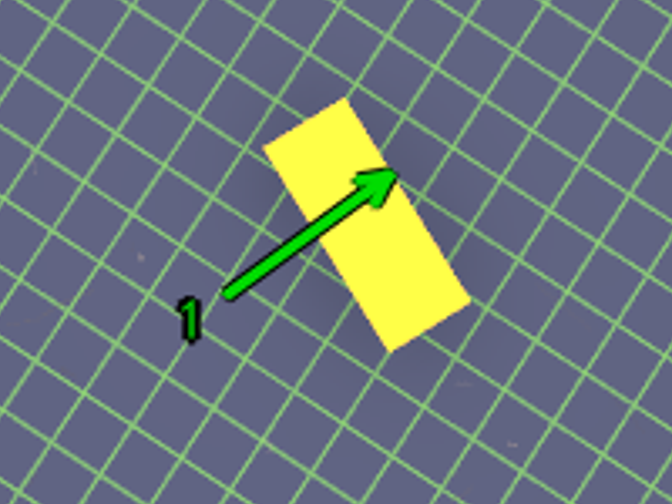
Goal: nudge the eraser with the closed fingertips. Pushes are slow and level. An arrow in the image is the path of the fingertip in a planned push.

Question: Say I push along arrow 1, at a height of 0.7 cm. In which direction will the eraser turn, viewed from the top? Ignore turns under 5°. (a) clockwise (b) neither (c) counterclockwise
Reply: a
